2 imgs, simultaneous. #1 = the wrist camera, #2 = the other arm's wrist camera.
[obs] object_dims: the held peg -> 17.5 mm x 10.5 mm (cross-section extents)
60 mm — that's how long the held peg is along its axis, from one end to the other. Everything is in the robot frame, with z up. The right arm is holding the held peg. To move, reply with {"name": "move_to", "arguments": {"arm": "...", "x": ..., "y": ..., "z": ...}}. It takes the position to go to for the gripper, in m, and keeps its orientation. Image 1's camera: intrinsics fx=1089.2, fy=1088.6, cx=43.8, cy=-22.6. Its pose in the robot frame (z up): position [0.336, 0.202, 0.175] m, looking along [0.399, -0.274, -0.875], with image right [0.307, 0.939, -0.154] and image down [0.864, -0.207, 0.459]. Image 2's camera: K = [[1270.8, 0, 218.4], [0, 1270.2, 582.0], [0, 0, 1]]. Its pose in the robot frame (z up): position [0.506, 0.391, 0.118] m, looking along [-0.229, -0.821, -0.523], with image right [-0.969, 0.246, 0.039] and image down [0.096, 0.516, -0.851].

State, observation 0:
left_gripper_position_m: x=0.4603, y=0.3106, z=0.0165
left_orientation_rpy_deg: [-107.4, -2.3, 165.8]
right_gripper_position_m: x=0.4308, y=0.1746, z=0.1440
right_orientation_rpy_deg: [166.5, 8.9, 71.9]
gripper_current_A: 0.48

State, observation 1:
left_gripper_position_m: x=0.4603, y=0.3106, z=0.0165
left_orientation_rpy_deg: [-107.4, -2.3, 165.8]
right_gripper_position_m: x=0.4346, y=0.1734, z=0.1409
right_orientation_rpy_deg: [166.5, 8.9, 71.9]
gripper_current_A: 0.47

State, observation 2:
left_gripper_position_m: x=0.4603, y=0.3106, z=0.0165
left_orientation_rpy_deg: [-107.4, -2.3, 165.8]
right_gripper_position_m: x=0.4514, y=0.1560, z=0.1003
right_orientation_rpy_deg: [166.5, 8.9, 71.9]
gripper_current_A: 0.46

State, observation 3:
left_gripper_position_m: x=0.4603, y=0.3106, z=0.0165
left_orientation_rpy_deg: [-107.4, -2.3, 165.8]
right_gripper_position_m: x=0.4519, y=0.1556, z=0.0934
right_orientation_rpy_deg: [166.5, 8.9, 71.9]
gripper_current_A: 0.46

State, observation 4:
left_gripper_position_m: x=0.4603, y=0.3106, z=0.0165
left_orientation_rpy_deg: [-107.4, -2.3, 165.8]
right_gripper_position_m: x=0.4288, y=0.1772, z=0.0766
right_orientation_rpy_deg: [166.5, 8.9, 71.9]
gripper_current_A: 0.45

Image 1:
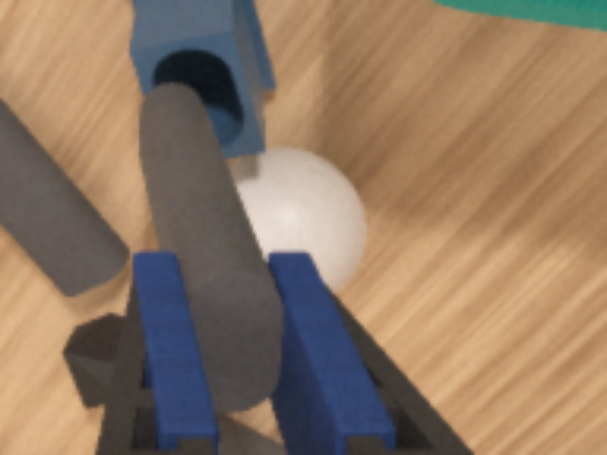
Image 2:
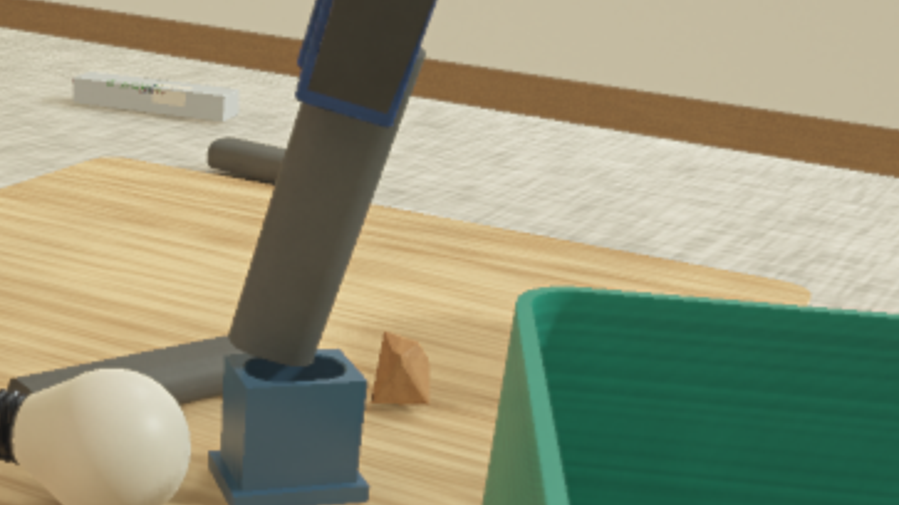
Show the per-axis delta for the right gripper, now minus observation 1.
x=-0.0058, y=0.0038, z=-0.0643
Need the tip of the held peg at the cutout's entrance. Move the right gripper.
{"name": "move_to", "arguments": {"arm": "right", "x": 0.4254, "y": 0.1825, "z": 0.0742}}
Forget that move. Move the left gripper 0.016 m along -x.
{"name": "move_to", "arguments": {"arm": "left", "x": 0.4443, "y": 0.3106, "z": 0.0165}}
